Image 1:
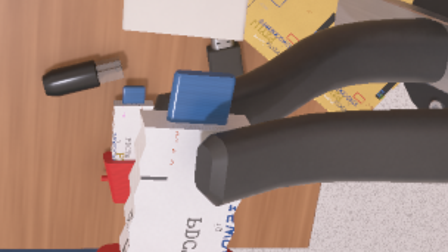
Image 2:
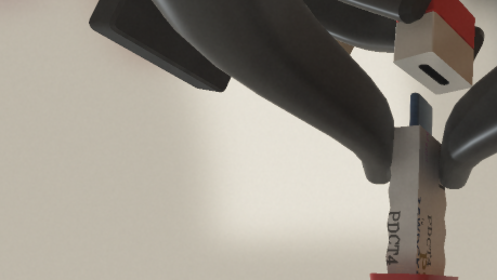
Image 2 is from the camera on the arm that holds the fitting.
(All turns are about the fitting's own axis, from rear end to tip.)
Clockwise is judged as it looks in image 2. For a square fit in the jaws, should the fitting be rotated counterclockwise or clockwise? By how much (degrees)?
Clockwise, 21.0°
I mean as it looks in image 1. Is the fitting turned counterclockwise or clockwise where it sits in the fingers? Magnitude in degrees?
Clockwise, 21.0°
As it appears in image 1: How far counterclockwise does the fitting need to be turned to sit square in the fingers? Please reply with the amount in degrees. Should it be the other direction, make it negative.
21.0
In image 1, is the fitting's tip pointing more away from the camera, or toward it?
Toward
